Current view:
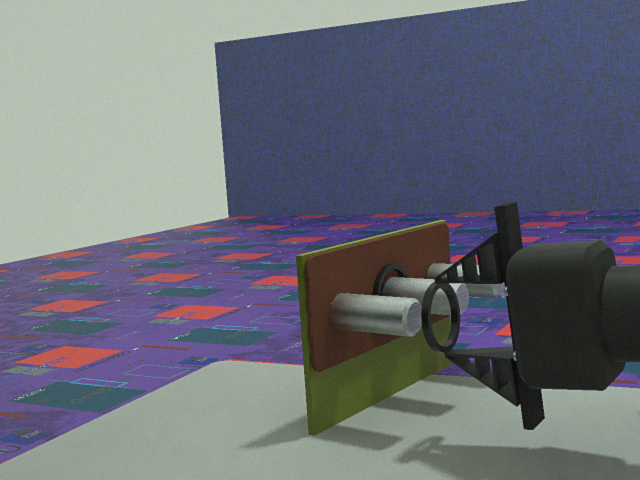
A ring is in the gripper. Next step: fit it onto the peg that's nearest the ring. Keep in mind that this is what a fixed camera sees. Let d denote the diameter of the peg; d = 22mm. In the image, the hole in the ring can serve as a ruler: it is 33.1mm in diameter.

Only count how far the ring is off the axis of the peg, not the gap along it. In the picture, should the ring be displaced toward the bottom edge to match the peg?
Yes
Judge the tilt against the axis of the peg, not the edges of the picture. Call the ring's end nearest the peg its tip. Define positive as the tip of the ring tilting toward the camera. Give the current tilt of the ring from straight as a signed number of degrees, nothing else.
2
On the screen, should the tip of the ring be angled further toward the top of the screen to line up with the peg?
Yes
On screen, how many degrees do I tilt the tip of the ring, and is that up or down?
5°, up
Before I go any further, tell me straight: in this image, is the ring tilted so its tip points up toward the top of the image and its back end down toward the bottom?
No
